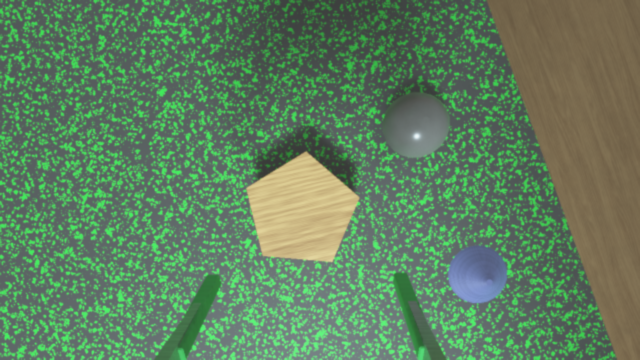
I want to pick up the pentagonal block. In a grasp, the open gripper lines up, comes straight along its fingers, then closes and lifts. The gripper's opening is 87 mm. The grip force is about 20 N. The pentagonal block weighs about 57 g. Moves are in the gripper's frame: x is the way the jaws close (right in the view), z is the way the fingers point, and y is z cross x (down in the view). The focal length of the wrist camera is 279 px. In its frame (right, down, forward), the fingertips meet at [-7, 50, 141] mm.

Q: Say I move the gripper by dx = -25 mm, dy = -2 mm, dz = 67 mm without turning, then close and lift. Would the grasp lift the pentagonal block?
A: No
